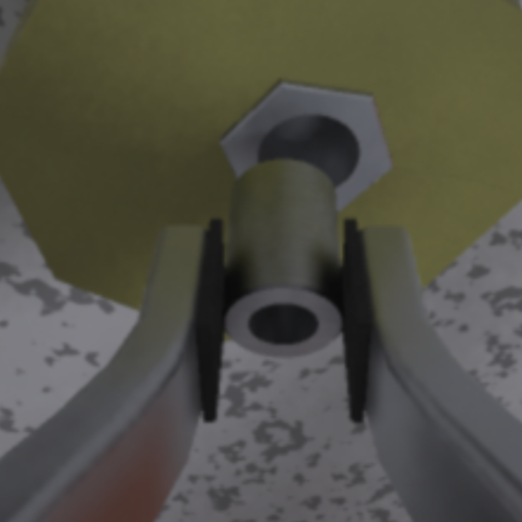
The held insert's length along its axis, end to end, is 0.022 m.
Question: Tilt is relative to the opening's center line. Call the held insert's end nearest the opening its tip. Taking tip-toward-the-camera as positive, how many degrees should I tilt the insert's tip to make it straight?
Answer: -4 degrees

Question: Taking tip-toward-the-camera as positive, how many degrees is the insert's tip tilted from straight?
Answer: 4 degrees

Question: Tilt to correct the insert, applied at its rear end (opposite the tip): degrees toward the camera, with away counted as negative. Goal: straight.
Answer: 4°

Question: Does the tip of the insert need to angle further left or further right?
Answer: Further left

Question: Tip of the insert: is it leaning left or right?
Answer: Right.

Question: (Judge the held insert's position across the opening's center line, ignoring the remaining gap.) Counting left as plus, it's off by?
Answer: 4.6 mm

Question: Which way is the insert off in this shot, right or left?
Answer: It's off to the left.

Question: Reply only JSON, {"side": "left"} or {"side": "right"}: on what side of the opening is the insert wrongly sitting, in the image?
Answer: {"side": "left"}
